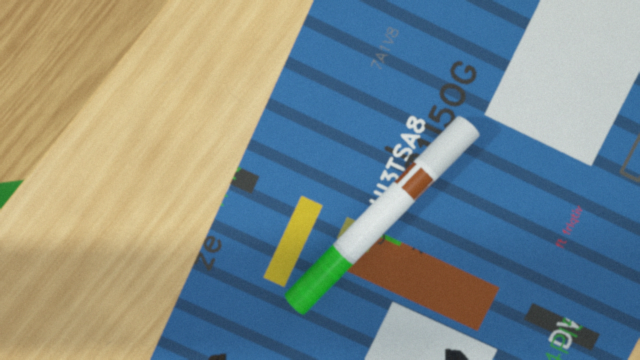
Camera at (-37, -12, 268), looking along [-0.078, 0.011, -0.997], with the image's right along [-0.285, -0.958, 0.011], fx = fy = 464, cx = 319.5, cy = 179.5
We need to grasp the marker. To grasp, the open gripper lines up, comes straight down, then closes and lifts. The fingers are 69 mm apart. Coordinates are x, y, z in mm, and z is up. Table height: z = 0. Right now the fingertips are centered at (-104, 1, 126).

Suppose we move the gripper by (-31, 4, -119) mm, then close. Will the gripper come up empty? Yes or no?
Yes
